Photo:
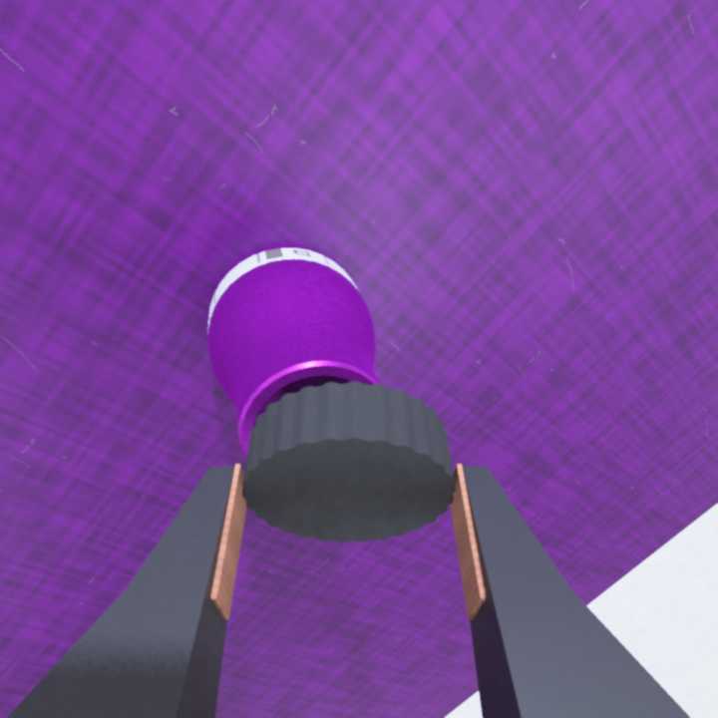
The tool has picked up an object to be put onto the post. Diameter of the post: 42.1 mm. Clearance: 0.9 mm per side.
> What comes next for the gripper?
Tilt the object's back end 16° right and 14° towards the camera, pivoting on its leading end. Move the object 6.7 mm left and 2.0 mm away from the camera. Then push it straight on.
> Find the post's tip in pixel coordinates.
x=317, y=429
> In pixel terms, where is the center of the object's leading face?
x=348, y=445
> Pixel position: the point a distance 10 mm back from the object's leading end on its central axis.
x=348, y=480
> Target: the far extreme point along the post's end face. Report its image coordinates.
x=333, y=480
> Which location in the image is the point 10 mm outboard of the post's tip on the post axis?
x=323, y=453
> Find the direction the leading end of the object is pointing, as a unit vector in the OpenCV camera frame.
[0.00, -0.72, 0.70]
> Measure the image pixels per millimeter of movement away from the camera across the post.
2.9
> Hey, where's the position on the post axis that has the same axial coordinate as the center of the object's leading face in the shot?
x=325, y=459
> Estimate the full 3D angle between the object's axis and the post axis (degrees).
21°
